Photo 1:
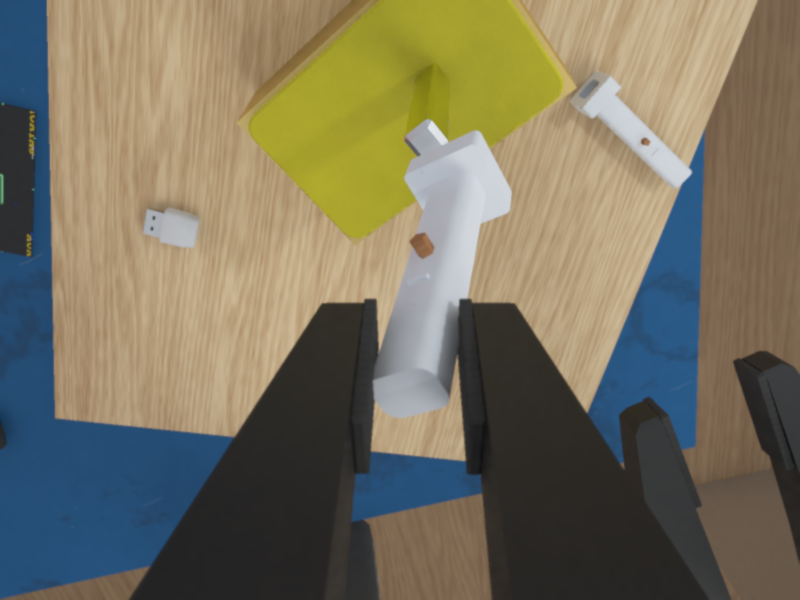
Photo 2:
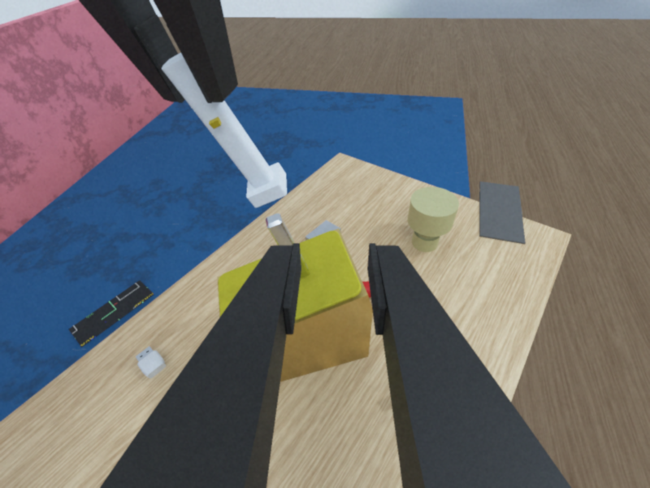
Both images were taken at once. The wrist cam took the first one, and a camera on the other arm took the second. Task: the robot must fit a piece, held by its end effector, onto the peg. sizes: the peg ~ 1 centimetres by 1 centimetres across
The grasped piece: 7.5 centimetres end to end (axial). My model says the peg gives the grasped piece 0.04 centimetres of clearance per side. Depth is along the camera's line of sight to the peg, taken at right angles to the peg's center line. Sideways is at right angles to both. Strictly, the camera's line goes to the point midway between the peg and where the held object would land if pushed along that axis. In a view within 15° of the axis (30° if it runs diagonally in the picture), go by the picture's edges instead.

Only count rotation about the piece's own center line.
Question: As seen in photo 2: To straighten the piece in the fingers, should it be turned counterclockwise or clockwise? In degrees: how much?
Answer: clockwise, 30°

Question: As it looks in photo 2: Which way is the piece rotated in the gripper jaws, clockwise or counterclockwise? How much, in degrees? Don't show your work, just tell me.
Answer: counterclockwise, 30°
